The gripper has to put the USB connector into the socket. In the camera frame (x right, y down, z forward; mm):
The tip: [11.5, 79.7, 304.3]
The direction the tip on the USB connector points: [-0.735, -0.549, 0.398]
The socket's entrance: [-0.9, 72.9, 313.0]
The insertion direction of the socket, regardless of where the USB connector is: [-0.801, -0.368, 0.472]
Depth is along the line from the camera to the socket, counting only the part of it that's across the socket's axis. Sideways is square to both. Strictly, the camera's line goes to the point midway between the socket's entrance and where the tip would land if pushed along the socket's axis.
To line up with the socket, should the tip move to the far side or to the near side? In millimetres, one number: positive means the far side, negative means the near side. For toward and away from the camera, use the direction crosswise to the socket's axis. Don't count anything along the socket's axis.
0.8

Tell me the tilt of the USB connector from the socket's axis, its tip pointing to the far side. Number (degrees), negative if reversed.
-7

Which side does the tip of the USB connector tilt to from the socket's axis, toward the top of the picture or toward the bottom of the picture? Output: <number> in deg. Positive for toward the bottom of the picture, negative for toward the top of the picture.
-10

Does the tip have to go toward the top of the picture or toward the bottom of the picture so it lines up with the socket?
up
